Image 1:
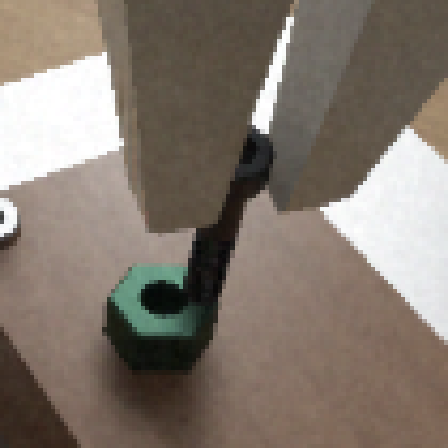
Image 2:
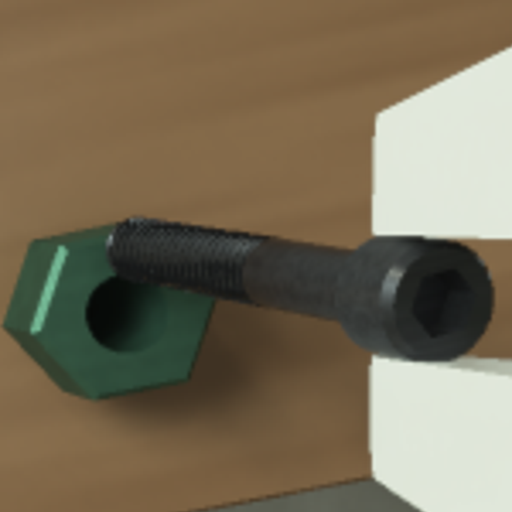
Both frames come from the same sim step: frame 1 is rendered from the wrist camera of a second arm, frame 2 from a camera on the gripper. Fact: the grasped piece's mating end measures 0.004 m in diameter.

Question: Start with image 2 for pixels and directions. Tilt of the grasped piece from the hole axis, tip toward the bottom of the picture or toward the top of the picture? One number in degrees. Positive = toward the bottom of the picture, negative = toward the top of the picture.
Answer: -2
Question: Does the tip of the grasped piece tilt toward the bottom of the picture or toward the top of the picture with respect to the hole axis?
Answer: up
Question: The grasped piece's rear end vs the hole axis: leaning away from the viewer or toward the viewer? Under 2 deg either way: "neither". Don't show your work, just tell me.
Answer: away
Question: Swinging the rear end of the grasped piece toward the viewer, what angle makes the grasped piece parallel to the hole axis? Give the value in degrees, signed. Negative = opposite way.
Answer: +13
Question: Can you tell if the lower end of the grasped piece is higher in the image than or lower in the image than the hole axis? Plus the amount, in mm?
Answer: higher, 4.0 mm
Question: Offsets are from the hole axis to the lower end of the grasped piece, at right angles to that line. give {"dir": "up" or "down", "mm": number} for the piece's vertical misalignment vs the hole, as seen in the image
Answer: {"dir": "up", "mm": 4.0}
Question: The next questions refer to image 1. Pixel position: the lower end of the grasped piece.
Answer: (202, 288)
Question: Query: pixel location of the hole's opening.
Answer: (163, 298)
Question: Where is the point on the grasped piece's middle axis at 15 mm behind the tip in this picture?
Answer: (223, 207)
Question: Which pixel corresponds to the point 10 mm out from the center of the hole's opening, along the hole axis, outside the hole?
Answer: (173, 227)
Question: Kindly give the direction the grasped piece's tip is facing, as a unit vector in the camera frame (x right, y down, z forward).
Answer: [-0.05, 0.52, 0.85]
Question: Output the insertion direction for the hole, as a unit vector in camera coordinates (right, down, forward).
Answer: [-0.05, 0.71, 0.71]
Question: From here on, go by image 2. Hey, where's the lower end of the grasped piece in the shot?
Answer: (134, 248)
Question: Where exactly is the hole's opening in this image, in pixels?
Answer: (126, 313)
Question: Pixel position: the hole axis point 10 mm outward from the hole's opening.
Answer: (198, 327)
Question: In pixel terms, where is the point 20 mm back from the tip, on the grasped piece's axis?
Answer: (378, 291)
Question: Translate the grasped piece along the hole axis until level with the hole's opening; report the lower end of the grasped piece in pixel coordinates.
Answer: (130, 248)
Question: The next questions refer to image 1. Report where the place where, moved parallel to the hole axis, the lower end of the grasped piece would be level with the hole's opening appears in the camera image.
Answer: (201, 292)
